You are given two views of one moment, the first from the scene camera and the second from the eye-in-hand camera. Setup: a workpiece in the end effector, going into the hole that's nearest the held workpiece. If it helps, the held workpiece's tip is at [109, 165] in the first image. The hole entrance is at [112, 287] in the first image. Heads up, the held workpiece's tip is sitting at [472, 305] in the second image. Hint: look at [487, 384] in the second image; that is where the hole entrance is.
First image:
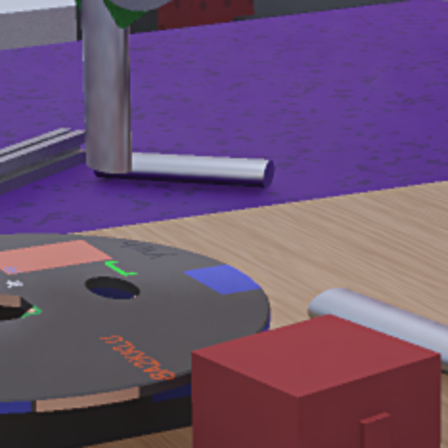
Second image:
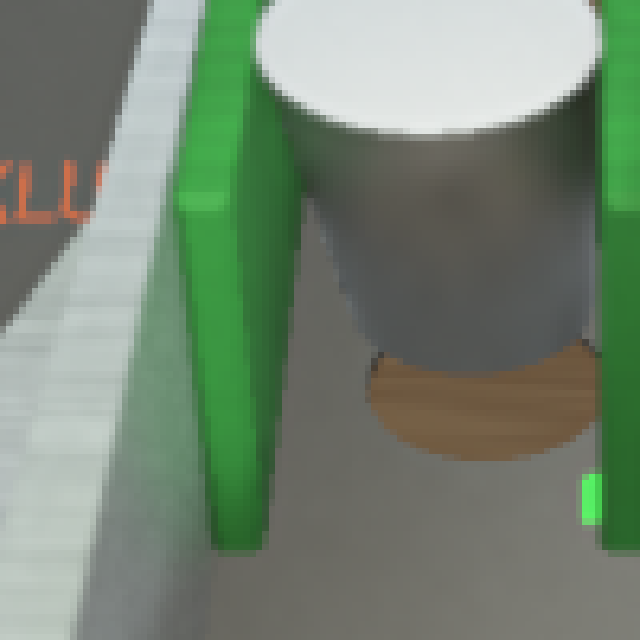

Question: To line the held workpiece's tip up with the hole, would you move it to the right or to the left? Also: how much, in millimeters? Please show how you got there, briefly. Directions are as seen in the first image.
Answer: Tip at [109, 165], hole at [112, 287]
Gap along the axis ≈ 25.6 mm
Pushed straight in, it lands at [112, 287]
Its miss has a component of 0.3 px to the right
Scale that way ≈ 4.93 px/mm
Offset = 0.3 / 4.93 = 0.1 mm
=> left, 0.1 mm
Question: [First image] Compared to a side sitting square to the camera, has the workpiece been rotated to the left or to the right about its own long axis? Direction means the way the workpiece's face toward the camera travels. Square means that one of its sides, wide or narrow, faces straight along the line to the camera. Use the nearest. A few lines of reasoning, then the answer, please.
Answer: Across its tip, its midline runs from [91, 168] to [126, 163]
Square to the camera, that would run from [89, 166] to [128, 165]
So it's rolled about 24° to the right
=> right
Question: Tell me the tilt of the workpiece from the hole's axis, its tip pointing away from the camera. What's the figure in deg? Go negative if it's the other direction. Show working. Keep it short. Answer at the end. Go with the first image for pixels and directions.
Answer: If it were straight, the workpiece would be seen about 76° from end-on
It's seen about 76° from end-on
Its upper end leans 76 - 76 = 0°
=> 0
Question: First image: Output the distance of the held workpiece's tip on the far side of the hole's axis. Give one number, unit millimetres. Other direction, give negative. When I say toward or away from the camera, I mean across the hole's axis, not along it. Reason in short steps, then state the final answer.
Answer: Tip at [109, 165], hole at [112, 287]
Gap along the axis ≈ 25.6 mm
Pushed straight in, it lands at [112, 287]
Its miss has a component of 0.2 px nearer to the camera
Scale that way ≈ 1.51 px/mm
Offset = 0.2 / 1.51 = 0.1 mm
=> -0.1
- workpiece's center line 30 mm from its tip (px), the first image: [104, 18]
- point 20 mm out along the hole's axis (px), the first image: [109, 192]
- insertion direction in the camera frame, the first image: [0.04, 0.98, 0.18]
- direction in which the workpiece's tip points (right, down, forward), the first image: [0.04, 0.98, 0.18]
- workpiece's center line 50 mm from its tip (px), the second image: [432, 59]
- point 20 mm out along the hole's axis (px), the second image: [478, 324]
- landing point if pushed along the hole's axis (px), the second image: [485, 384]
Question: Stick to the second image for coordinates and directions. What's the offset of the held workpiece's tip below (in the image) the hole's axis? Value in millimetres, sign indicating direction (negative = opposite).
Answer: 0.0
